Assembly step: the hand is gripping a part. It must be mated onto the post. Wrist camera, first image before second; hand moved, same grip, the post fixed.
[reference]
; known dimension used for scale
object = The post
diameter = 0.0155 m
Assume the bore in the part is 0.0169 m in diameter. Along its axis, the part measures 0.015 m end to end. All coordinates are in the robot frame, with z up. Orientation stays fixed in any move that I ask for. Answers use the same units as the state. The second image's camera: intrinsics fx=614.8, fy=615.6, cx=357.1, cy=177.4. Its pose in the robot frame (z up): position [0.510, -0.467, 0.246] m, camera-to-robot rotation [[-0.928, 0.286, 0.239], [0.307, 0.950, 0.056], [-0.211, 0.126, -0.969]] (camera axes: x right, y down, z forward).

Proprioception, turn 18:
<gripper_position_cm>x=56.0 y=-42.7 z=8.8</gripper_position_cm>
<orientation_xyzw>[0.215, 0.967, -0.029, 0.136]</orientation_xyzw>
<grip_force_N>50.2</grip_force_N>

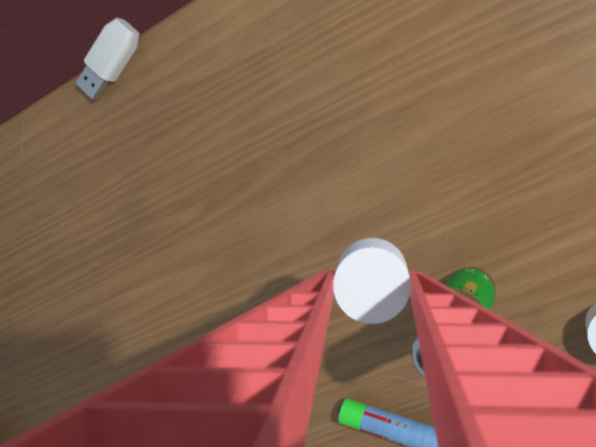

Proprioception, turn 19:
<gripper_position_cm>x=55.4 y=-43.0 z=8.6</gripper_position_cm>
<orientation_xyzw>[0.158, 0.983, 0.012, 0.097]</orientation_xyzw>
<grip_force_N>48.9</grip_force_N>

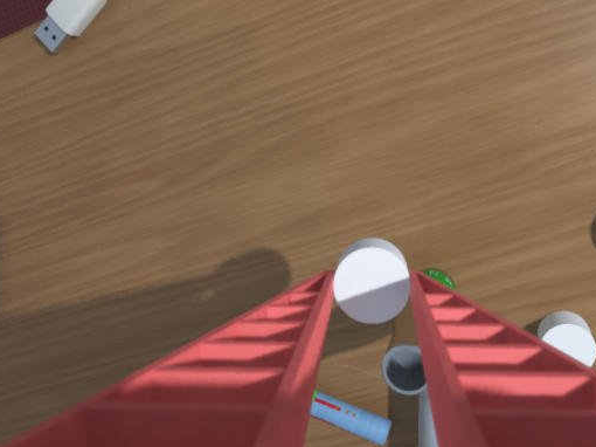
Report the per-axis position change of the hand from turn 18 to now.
x=-0.6 y=-0.3 z=-0.2
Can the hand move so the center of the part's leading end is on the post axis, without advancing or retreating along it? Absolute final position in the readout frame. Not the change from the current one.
x=55.4 y=-39.9 z=8.6
